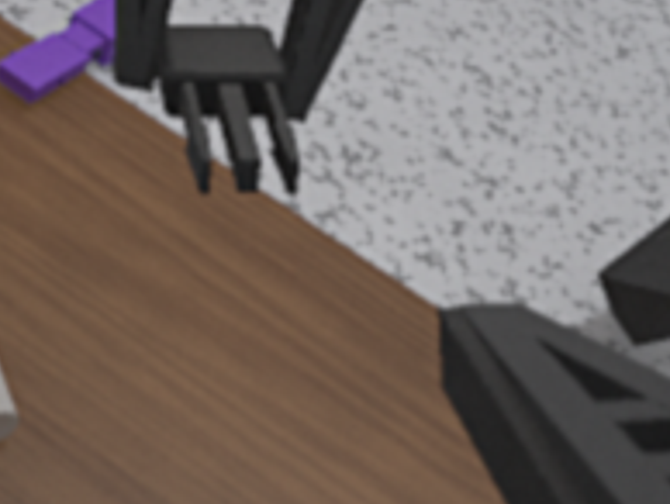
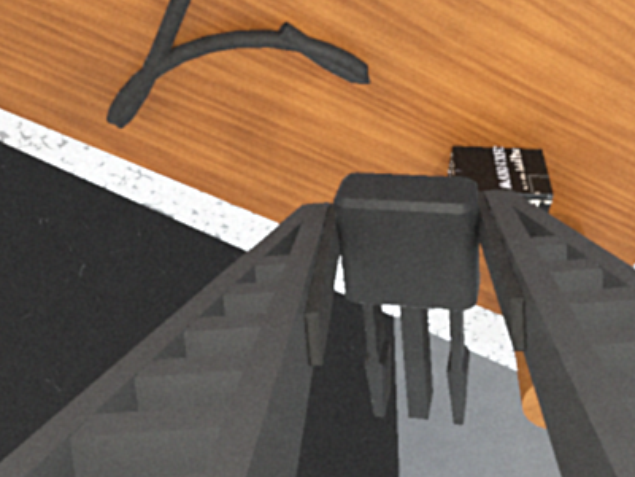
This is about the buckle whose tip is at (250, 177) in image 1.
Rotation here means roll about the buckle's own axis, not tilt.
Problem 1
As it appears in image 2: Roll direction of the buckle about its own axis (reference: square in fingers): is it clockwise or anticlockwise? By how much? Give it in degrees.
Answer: clockwise, 12°
